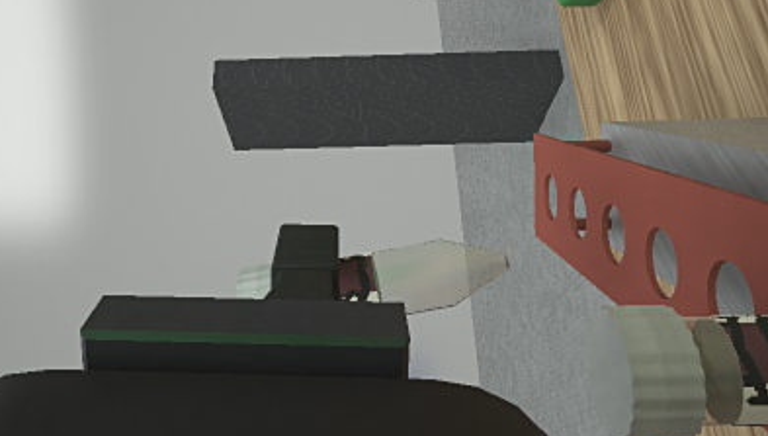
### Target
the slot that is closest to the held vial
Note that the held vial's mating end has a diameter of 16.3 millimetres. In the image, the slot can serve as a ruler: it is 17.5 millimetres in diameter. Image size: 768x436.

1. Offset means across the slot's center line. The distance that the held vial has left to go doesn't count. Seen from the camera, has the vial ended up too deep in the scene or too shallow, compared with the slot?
Too shallow
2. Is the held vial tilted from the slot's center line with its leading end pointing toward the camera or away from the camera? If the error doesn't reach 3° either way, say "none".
toward
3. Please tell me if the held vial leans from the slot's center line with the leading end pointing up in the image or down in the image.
up
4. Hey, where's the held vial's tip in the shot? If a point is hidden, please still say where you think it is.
x=506, y=260
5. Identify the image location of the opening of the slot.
x=660, y=262
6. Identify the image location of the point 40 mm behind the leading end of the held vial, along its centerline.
x=345, y=291
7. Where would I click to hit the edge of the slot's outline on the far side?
x=645, y=262
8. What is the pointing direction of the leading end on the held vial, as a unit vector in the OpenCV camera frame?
[0.98, -0.20, -0.07]
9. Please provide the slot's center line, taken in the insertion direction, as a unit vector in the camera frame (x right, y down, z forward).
[1.00, -0.03, -0.02]
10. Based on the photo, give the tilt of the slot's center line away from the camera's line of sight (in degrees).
67°
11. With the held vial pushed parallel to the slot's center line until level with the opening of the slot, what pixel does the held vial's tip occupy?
x=669, y=256
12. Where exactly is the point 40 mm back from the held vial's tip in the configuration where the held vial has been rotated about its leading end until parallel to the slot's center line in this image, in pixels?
x=341, y=264
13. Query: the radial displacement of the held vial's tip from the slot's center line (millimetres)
5.5 mm
